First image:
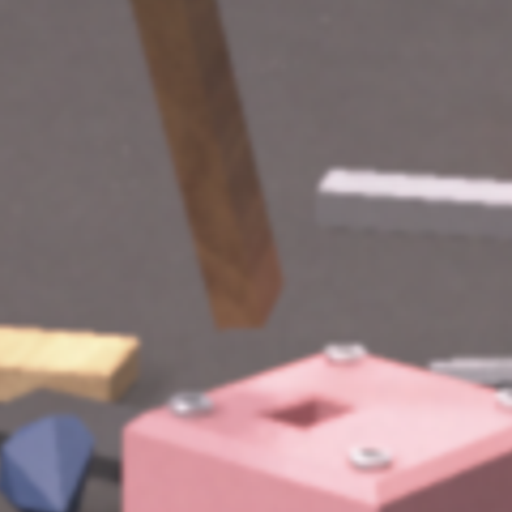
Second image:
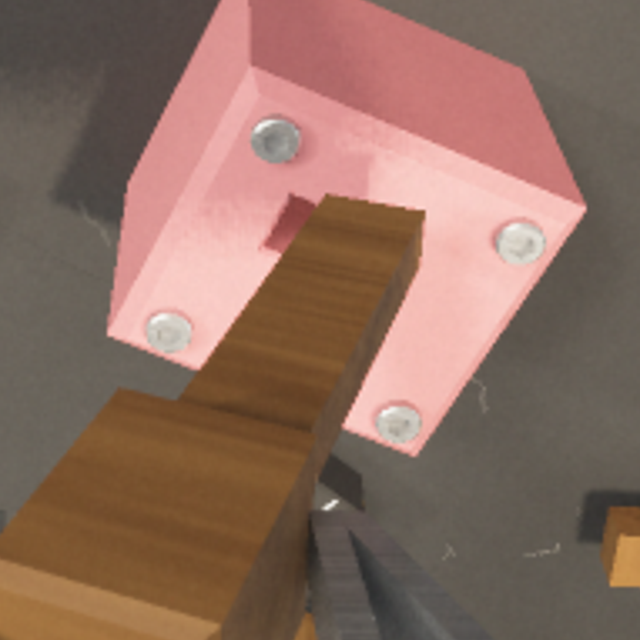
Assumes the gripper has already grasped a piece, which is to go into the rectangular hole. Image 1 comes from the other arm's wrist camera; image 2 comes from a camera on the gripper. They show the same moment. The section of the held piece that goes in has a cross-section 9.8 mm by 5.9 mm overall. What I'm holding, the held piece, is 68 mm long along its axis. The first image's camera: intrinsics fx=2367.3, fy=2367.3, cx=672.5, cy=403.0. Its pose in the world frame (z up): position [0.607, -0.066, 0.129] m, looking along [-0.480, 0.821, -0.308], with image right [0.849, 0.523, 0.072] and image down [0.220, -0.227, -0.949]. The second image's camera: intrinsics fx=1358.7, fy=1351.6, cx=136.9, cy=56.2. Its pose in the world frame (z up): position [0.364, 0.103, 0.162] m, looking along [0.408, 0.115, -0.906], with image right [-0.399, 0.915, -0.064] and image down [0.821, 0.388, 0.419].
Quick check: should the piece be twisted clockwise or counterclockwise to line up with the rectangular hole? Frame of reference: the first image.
clockwise
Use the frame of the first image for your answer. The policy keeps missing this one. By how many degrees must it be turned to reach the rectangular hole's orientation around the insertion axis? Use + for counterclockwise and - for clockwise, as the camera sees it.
-24°
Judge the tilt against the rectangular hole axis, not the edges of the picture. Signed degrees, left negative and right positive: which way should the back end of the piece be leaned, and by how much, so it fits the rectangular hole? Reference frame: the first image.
+12°
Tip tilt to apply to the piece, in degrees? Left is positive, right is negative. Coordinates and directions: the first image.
+12°
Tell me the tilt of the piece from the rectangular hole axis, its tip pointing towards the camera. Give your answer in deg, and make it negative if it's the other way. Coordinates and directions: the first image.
-16
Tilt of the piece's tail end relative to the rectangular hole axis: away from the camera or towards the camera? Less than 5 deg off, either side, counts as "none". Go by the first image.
towards
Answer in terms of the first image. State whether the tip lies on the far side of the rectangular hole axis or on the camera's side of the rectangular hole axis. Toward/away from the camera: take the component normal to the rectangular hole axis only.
far side
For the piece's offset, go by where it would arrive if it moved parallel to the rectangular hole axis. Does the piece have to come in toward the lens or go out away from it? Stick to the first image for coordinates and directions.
in
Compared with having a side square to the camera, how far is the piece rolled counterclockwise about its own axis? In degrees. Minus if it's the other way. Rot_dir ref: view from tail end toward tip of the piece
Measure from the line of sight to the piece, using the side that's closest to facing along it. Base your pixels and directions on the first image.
-23
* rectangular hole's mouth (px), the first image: [310, 410]
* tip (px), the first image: [250, 306]
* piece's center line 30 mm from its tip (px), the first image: [195, 87]
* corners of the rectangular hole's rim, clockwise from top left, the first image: [256, 414], [316, 393], [363, 406], [303, 428]
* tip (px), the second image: [372, 229]
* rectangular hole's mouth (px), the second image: [324, 242]
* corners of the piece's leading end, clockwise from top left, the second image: [326, 193], [425, 210], [420, 266], [322, 248]
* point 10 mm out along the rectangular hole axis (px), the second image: [330, 296]
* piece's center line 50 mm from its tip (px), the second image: [199, 520]
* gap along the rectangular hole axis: 0.0111 m
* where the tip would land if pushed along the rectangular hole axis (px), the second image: [362, 173]
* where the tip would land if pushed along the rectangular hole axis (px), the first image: [249, 393]
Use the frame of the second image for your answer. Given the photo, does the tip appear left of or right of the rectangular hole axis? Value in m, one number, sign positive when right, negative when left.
0.0051
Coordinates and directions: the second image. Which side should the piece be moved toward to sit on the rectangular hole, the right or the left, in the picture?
left
